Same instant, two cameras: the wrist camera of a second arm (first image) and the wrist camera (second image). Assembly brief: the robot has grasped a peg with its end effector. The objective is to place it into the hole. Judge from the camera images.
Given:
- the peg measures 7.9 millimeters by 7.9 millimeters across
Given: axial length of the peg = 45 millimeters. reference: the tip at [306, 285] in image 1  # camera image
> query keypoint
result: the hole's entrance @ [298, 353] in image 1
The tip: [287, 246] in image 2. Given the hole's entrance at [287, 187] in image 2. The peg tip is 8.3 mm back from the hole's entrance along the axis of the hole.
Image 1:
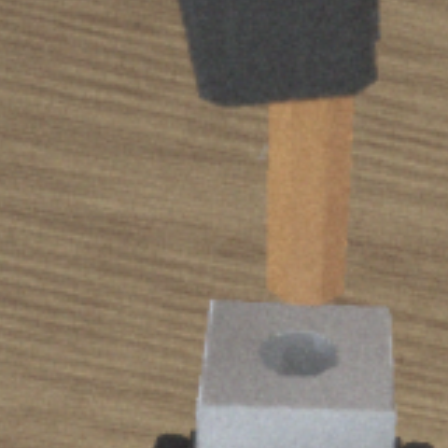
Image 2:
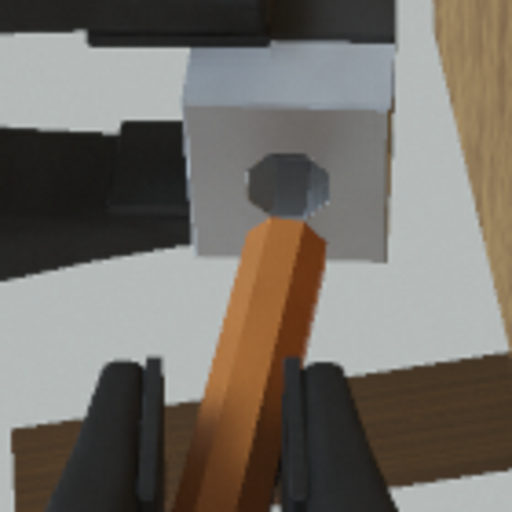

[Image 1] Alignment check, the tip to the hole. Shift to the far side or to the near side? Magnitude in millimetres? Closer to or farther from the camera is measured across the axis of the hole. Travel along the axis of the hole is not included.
near side, 0.5 mm
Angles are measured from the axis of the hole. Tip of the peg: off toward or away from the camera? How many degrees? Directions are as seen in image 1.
Away, 5.2°
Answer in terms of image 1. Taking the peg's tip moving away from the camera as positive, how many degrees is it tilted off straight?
5.2°
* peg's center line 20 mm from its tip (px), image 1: [311, 115]
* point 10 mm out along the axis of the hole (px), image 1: [301, 274]
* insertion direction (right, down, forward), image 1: [-0.04, 0.77, 0.64]
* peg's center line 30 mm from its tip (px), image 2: [232, 471]
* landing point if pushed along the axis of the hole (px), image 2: [293, 191]
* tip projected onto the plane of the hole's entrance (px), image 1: [304, 350]
